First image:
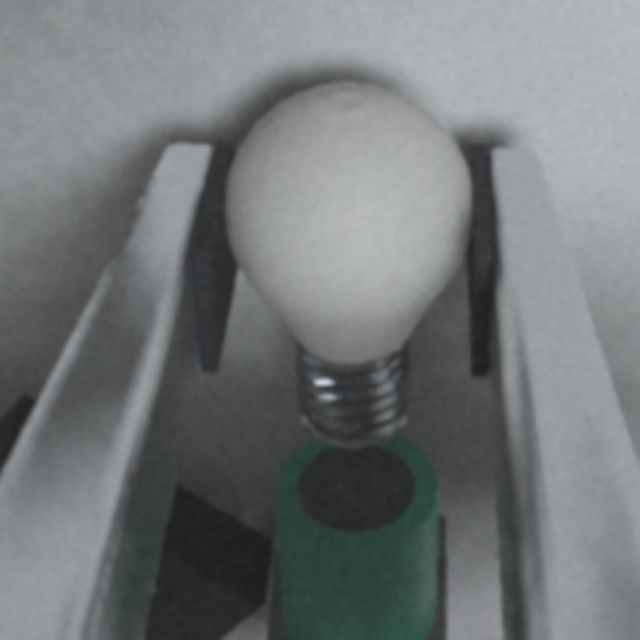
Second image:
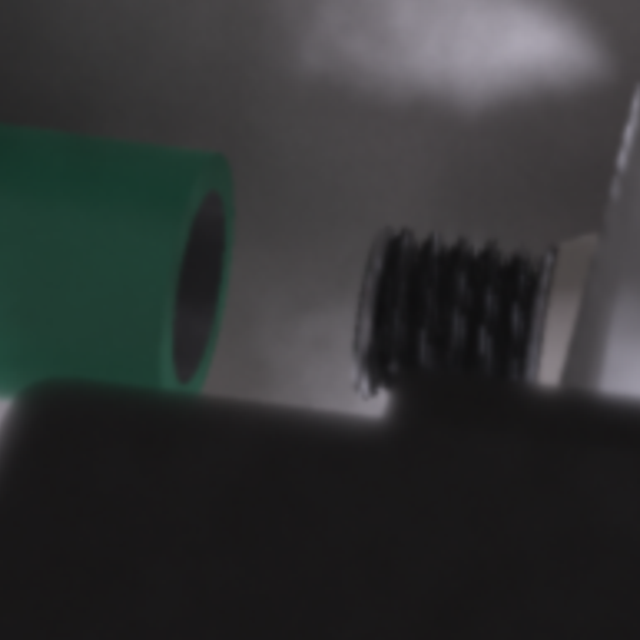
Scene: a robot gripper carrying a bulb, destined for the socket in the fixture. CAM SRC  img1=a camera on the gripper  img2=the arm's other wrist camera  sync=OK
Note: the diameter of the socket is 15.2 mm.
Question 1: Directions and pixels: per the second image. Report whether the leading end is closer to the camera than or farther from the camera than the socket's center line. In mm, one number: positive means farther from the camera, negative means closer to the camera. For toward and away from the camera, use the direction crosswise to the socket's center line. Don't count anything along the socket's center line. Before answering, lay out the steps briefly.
The second image: leading end at [369, 310], socket at [199, 286]
The first image: leading end at [354, 410], socket at [356, 485]
Let g be the gap along the axis, d the offset away from the second image's camera, and s the offset downward in the second image
s ≈ 0.1 mm
In the second image it looks 12.9 mm out along the axis: 0.98 g + 0.21 d = 12.9
In the first image it looks 0.0 mm across the axis (right is positive): 0.65 d + 0.76 s = 0.0
Solving: g = 13.2 mm, d = -0.1 mm
Answer: -0.1
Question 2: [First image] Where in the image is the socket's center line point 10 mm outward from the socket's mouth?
[355, 428]
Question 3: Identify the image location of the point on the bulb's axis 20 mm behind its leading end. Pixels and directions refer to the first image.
[351, 282]
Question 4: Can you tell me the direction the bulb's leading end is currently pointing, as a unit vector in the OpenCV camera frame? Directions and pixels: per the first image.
[0.01, 0.87, 0.50]
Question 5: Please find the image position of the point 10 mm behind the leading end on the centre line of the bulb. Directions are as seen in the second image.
[497, 326]
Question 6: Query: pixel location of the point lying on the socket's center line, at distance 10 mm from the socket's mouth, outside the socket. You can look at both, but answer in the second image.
[328, 303]
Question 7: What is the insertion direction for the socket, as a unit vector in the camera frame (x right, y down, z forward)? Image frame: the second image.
[-0.99, -0.13, -0.03]
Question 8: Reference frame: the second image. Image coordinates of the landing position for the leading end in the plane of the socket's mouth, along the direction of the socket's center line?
[199, 288]
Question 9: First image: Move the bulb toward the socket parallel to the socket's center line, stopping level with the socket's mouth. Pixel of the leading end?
[356, 487]
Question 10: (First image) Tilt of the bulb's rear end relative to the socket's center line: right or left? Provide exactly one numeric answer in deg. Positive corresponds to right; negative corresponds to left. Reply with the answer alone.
0
